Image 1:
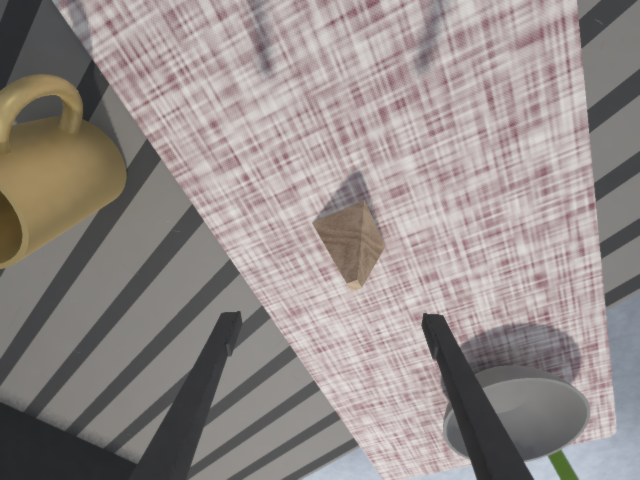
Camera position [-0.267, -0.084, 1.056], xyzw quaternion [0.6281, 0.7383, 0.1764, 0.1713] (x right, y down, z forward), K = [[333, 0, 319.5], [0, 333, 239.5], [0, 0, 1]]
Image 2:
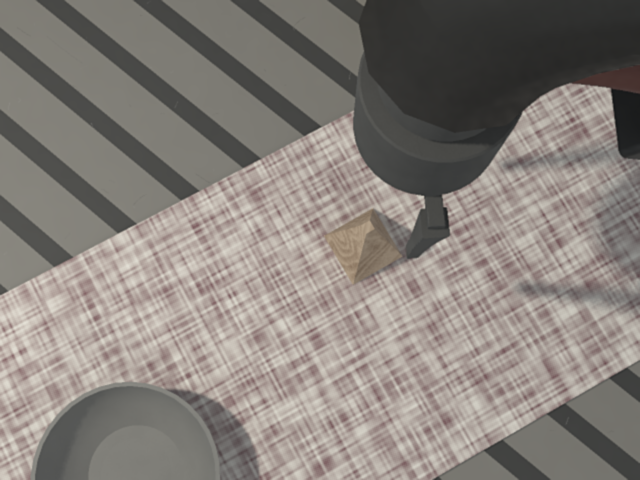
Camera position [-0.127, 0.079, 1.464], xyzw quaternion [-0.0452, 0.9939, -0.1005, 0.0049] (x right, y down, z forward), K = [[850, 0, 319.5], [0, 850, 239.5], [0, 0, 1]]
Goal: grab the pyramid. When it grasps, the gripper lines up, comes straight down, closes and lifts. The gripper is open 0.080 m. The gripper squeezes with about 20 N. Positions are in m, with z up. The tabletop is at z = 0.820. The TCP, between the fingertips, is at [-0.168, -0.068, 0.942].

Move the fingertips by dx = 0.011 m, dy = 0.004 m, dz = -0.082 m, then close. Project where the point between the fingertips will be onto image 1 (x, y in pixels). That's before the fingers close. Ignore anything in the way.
[334, 248]

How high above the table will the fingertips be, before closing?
0.041 m

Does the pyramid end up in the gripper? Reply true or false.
false
